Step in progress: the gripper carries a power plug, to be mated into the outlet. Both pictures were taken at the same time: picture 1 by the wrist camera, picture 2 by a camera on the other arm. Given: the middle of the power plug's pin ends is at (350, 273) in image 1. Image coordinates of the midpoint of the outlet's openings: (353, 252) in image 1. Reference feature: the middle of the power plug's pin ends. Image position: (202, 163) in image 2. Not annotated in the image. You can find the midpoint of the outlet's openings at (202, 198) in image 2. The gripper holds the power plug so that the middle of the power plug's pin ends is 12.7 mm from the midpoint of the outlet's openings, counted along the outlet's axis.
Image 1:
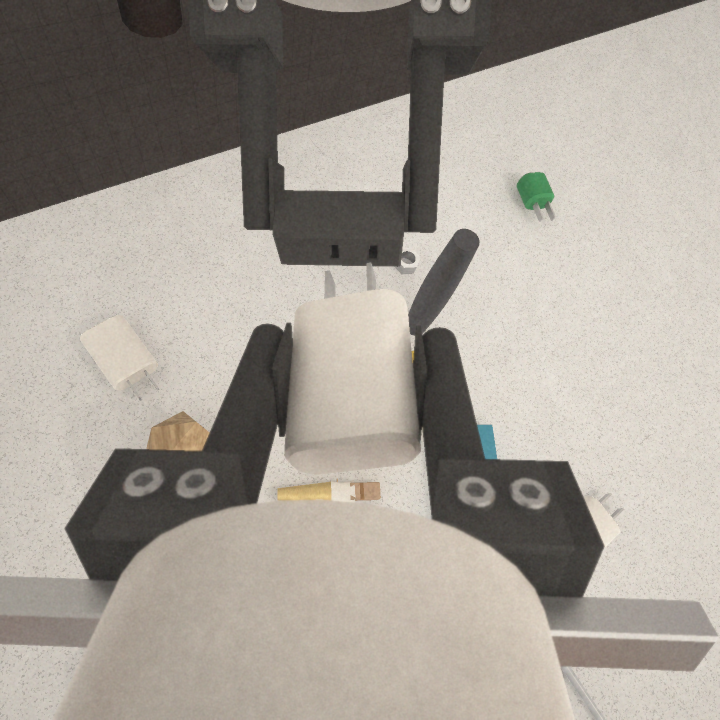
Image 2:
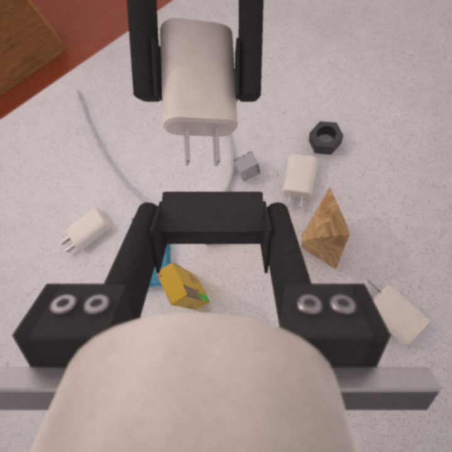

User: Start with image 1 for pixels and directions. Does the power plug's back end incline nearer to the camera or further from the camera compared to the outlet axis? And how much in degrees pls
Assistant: 14° nearer
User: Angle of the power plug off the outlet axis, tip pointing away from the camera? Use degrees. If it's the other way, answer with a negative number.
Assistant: 14
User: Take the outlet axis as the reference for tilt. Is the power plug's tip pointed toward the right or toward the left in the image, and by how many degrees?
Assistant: Toward the left, 2°
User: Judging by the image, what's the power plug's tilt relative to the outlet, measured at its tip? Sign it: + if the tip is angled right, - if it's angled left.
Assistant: -2°
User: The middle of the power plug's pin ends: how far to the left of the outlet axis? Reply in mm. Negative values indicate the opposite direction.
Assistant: 0.7
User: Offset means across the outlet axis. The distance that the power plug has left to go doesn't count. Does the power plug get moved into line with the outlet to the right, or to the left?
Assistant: right
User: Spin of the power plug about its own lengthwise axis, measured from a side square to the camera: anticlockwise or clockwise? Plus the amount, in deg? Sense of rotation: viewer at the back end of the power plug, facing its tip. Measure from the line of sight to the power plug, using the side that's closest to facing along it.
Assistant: 14° anticlockwise
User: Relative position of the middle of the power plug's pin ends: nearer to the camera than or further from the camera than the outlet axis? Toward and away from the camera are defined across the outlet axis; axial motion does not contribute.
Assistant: Nearer
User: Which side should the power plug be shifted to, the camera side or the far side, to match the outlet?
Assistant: The far side, 7.8 mm.
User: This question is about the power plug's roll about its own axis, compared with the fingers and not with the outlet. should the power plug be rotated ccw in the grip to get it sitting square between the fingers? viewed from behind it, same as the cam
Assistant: no
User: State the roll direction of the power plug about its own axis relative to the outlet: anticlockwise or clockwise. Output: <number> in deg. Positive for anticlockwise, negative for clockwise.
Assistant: 13
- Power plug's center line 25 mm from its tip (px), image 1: (351, 338)
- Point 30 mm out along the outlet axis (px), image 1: (350, 336)
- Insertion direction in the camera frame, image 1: [0.03, -0.93, 0.37]
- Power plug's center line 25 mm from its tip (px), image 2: (200, 108)
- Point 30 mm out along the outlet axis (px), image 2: (204, 140)
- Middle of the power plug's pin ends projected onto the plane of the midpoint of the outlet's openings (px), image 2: (201, 190)
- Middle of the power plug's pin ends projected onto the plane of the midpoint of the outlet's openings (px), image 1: (352, 238)
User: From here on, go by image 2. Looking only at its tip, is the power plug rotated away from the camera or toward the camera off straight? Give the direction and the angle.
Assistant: Away from the camera, 13°
